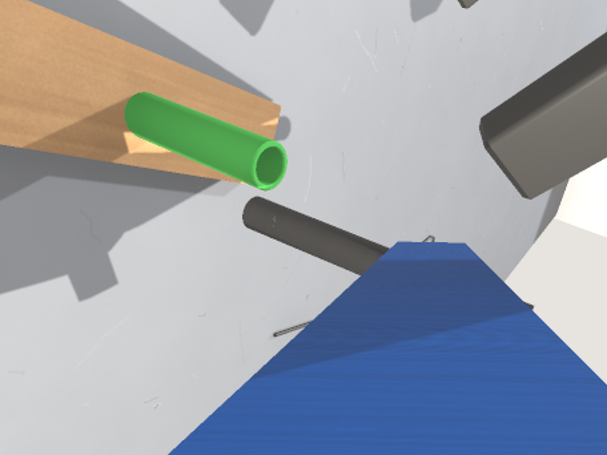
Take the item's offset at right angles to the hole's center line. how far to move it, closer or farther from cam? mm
farther, 4.4 mm

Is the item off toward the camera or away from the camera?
toward the camera

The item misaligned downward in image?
Yes

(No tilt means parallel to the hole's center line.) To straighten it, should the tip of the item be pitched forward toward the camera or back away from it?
The tip should be pitched back away from the camera.

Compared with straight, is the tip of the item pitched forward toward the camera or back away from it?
The tip is pitched forward toward the camera.

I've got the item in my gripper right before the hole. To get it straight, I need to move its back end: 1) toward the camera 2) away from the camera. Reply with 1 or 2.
1
